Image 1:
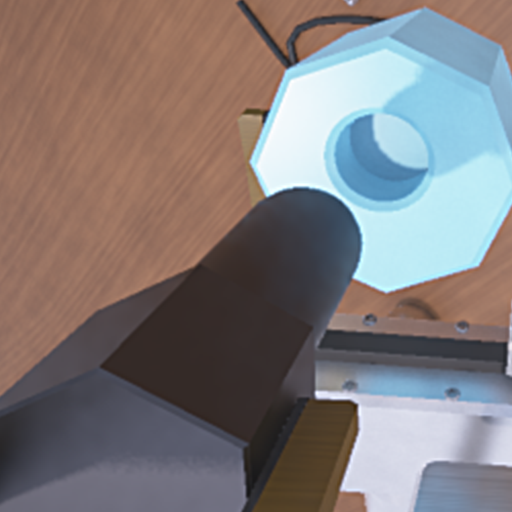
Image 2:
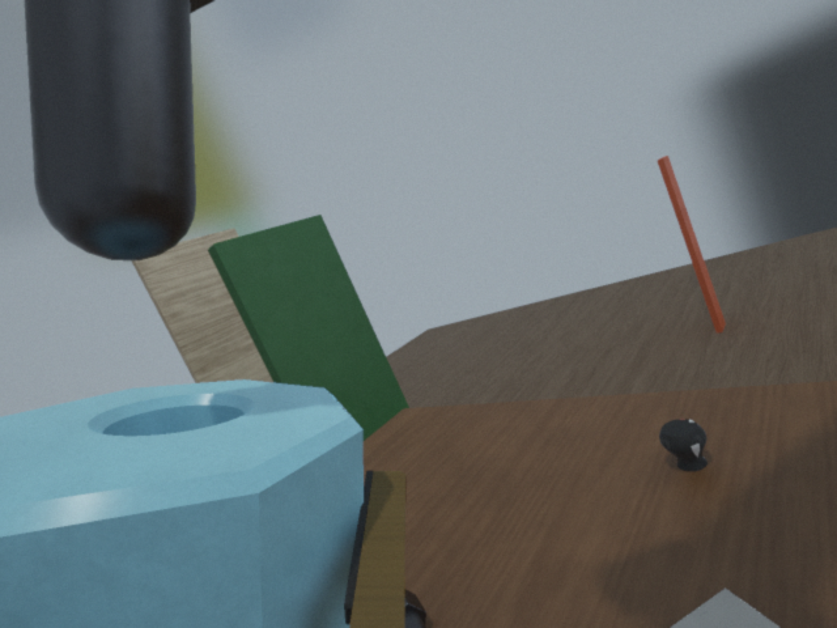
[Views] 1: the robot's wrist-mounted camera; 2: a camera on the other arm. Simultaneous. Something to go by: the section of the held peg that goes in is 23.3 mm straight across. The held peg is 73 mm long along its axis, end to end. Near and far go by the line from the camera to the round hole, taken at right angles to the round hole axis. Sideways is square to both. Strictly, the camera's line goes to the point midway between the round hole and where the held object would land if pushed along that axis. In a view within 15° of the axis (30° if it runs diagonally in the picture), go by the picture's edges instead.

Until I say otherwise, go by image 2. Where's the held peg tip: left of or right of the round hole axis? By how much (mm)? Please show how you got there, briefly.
Tip at [125, 260], round hole at [177, 411]
Gap along the axis ≈ 28.5 mm
Pushed straight in, it lands at [131, 417]
Its miss has a component of 46.3 px left
Scale that way ≈ 6.3 px/mm
Offset = 46.3 / 6.3 = 7.3 mm
Final answer: left, 7.3 mm
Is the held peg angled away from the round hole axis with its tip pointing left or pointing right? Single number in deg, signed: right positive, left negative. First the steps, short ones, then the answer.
Tip at [125, 260]
30 mm back along its center line: [117, 86]
If it were straight, that would be at [117, 86]
The difference has a component of 0.0 px right
At about 7.11 px/mm, that's 0.0 / 7.11 = 0.0 mm
Its back end leans asin(0.0 / 30) = 0° that way
Final answer: 0
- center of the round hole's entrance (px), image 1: [379, 161]
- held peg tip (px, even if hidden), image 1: [319, 221]
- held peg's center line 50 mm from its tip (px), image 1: [211, 369]
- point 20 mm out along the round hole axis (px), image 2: [174, 306]
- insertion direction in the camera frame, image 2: [0.00, 1.00, 0.06]
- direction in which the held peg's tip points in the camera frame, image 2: [0.00, 1.00, 0.06]
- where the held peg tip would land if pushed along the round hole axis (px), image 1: [354, 173]
